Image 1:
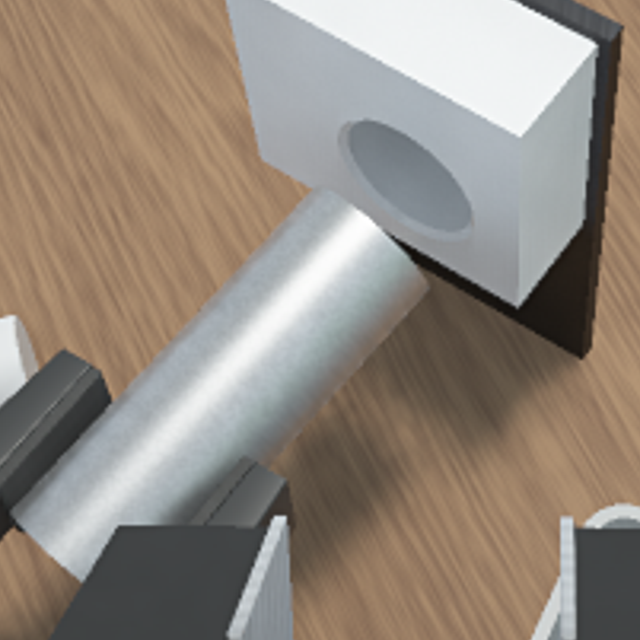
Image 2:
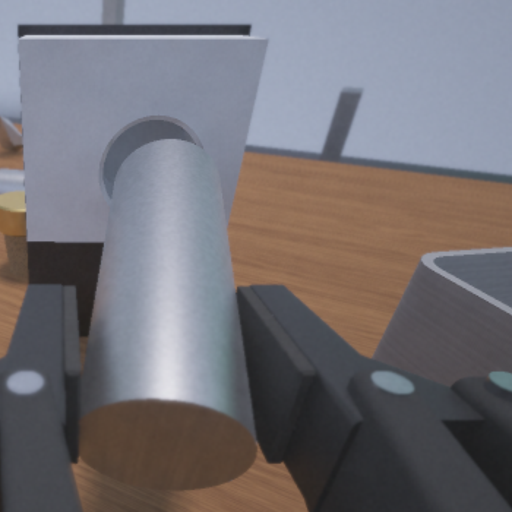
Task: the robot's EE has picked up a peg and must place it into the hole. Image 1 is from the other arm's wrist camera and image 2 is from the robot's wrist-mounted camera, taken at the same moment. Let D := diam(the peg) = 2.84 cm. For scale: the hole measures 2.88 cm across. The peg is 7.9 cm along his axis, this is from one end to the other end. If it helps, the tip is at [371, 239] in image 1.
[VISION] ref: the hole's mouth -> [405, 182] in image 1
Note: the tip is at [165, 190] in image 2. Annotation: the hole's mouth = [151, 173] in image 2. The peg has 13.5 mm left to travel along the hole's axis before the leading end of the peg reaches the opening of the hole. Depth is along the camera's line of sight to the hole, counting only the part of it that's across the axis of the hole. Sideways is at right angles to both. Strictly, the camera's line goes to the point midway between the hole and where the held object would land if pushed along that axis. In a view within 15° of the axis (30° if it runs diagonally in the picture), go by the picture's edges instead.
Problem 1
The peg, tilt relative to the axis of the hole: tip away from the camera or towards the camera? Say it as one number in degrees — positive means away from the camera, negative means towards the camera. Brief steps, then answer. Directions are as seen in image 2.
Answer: Tip at [165, 190]
50 mm back along its center line: [162, 319]
If it were straight, that would be at [209, 276]
The difference has a component of 23.7 px away from the camera
At about 4.35 px/mm, that's 23.7 / 4.35 = 5.4 mm
Its tail end leans asin(5.4 / 50) = 6° that way, so its tip points towards the camera
Answer: -6
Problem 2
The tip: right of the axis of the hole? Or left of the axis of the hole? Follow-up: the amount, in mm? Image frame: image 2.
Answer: 1.3 mm right
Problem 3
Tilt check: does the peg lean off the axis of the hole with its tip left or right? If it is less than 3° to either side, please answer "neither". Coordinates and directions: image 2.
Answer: Right
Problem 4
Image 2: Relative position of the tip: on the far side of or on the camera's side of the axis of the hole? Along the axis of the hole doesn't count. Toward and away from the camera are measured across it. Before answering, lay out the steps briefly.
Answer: Image 2: tip at [165, 190], hole at [151, 173]
Image 1: tip at [371, 239], hole at [405, 182]
Let g be the gap along the axis, d the offset away from image 2's camera, and s the offset to the right in image 2
s ≈ 1.3 mm
In image 2 it looks 5.8 mm out along the axis: 0.31 g + 0.95 d - 0.01 s = 5.8
In image 1 it looks 12.1 mm out along the axis: 0.9 g + 0.25 d - 0.37 s = 12.1
Solving: g = 13.5 mm, d = 1.7 mm
Answer: Far side
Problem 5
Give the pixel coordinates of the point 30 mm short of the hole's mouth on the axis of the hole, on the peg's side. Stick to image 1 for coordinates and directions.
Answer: [309, 294]
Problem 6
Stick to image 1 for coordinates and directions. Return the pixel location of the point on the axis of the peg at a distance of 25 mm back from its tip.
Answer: [280, 337]
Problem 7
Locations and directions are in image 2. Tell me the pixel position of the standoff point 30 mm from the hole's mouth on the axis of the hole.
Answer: [168, 208]
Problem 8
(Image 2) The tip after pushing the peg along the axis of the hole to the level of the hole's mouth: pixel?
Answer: [158, 175]
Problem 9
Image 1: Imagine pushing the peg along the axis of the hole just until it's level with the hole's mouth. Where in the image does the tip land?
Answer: [414, 189]
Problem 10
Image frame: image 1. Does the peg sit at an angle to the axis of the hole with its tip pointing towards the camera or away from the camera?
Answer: Towards
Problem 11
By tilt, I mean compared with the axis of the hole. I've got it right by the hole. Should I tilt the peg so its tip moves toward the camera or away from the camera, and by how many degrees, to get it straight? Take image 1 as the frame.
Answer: Tip away from the camera, 15°
